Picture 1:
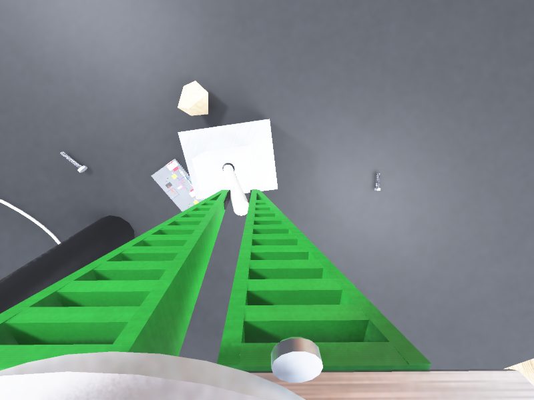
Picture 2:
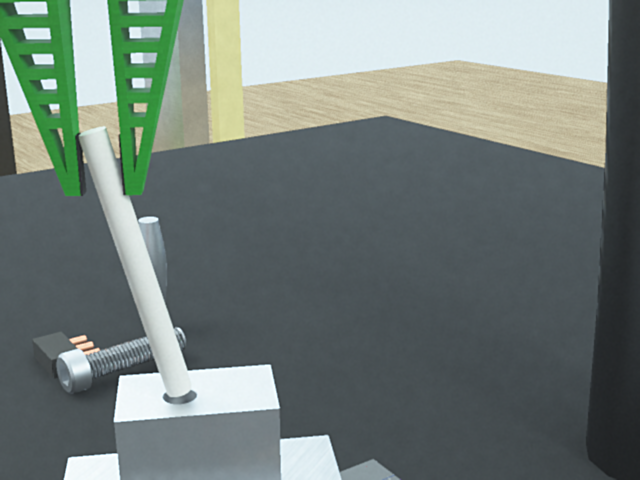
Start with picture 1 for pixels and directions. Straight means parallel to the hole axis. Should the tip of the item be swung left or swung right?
It should be swung right.
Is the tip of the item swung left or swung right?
It's swung left.
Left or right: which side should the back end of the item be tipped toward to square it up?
Left
